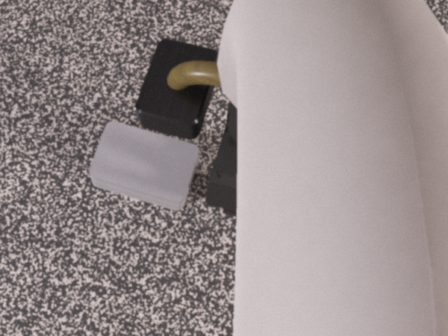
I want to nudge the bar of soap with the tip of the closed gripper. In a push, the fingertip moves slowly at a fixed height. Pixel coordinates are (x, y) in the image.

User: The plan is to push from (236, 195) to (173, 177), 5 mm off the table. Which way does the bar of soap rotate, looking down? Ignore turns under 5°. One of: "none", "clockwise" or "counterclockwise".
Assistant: none

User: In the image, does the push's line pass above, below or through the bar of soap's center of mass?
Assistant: Through it

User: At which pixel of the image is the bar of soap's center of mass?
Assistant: (144, 165)

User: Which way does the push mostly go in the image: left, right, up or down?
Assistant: left
